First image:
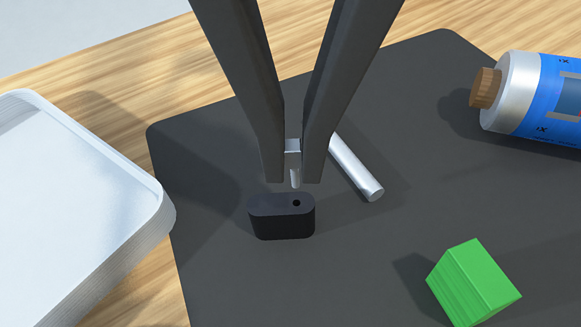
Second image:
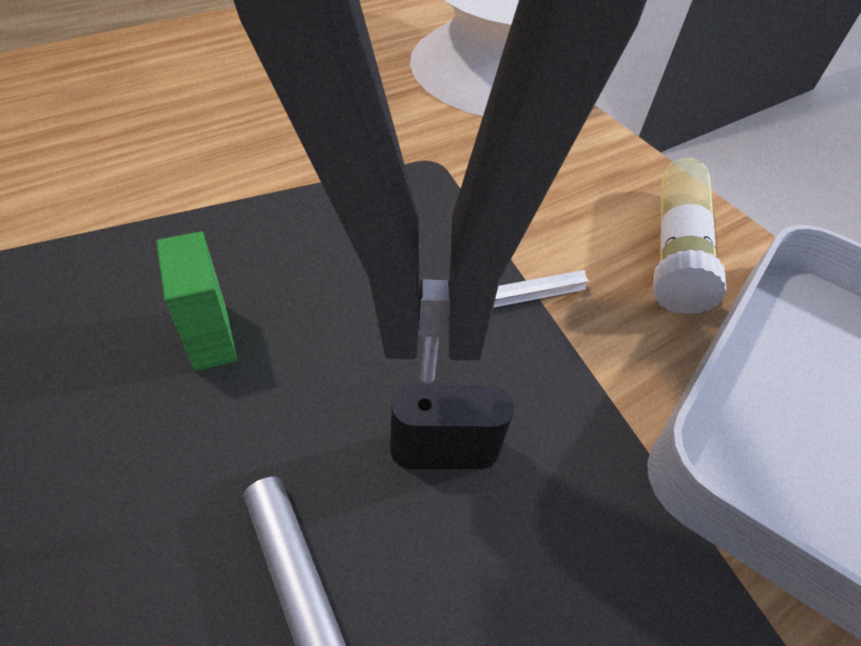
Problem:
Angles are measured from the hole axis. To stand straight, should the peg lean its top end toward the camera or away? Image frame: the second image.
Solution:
toward
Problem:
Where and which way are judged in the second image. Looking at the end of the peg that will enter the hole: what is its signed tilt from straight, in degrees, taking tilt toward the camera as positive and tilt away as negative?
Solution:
5°
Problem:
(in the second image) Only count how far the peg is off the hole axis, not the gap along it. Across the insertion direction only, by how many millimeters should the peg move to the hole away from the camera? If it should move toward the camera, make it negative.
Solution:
+0.8 mm
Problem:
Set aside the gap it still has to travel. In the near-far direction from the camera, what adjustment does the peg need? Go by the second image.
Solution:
Move it farther from the camera.
